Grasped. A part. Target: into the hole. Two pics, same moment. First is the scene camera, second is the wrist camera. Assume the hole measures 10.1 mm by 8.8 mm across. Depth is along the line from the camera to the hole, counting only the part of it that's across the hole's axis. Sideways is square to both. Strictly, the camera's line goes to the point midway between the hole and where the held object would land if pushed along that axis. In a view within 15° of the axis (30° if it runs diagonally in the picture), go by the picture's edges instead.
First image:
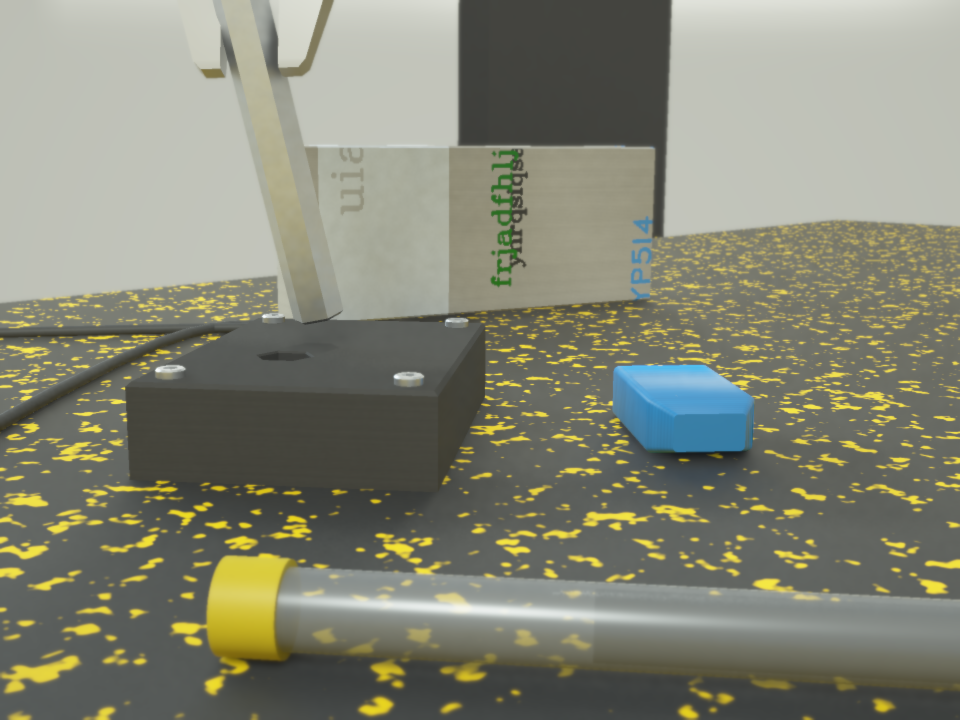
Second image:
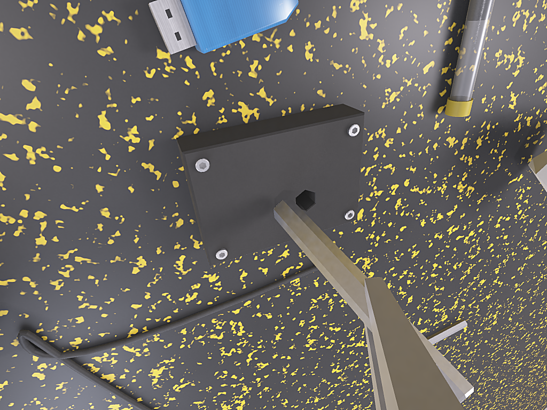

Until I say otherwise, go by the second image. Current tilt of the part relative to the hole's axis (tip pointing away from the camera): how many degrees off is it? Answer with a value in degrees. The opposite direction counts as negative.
-13
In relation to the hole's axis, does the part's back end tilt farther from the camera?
Yes
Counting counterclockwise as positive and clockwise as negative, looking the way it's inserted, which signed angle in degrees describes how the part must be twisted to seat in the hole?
-5°
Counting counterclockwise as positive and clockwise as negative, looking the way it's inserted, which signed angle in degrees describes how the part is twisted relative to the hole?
5°
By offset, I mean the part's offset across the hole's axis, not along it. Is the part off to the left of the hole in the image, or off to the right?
It's off to the left.
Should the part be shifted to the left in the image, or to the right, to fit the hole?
It should be shifted to the right.
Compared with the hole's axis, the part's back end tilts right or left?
Right
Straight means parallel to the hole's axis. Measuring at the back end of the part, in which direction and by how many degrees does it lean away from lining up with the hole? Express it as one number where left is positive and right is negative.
-2°
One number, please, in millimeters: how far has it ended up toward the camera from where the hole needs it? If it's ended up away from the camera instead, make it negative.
+9 mm
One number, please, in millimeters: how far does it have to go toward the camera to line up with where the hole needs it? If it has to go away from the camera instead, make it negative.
-9 mm
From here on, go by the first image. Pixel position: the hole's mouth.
(285, 355)
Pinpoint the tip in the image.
(319, 317)
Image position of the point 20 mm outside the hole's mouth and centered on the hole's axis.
(282, 244)
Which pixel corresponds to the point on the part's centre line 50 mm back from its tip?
(253, 49)
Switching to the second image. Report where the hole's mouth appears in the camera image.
(305, 200)
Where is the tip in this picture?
(282, 208)
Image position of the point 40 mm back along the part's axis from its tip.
(351, 283)
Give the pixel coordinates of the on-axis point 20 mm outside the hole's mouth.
(330, 225)
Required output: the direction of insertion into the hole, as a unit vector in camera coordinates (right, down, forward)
[-0.36, -0.47, 0.81]
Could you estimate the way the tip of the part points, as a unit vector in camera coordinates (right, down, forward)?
[-0.50, -0.57, 0.65]
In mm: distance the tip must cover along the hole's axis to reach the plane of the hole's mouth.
5 mm
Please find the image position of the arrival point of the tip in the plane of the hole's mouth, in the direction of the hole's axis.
(277, 201)
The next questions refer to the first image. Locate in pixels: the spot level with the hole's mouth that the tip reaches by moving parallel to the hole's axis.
(319, 344)
